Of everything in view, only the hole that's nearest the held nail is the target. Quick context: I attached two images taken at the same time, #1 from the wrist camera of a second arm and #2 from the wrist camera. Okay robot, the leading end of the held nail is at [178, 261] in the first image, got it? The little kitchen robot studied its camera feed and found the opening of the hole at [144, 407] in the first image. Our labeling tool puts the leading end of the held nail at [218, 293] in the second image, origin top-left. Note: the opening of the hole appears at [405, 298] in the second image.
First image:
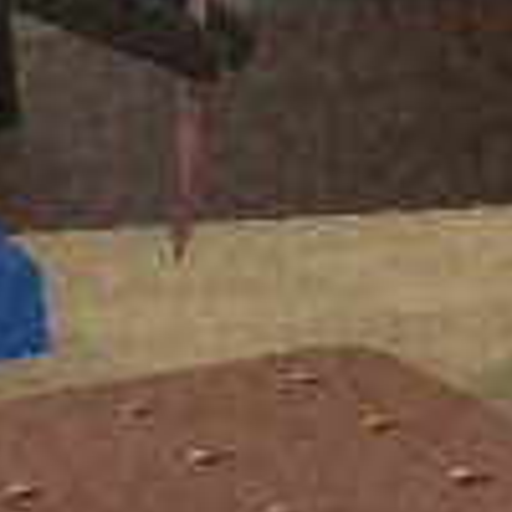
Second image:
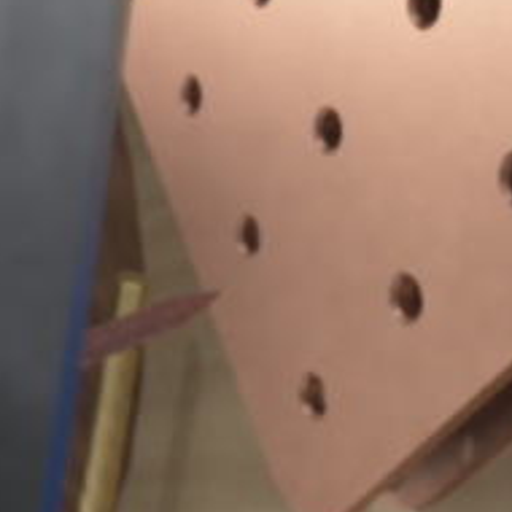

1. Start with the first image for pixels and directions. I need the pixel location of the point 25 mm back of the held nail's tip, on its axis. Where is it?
[193, 41]
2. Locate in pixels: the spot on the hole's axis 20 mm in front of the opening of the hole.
[131, 240]
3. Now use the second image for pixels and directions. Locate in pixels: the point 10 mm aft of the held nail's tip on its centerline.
[128, 331]
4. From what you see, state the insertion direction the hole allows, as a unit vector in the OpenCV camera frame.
[0.89, -0.01, 0.45]
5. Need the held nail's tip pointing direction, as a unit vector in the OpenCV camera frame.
[0.87, -0.30, 0.39]
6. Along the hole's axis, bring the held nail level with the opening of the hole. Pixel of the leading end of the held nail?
[369, 279]
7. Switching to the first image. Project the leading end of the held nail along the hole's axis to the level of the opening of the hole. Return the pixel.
[189, 412]
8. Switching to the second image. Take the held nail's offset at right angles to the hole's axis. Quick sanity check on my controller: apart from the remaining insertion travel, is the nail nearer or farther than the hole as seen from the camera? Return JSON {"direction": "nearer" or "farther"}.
{"direction": "farther"}
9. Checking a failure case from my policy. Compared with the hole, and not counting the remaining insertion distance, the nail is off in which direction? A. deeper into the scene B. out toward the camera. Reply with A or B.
A
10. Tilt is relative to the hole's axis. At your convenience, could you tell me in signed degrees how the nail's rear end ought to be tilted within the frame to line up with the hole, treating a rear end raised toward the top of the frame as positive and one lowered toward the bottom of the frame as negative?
+16°
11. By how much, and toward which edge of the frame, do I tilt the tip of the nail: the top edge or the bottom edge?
16° toward the bottom edge
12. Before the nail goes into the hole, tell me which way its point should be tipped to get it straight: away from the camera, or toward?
Away
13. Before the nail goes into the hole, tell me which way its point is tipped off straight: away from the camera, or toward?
Toward
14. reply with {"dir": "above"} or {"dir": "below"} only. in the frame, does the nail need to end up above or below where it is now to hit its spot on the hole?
{"dir": "below"}
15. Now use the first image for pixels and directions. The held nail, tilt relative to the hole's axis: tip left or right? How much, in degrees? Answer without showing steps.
left, 8°
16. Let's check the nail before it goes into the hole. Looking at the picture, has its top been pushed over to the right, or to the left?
Right
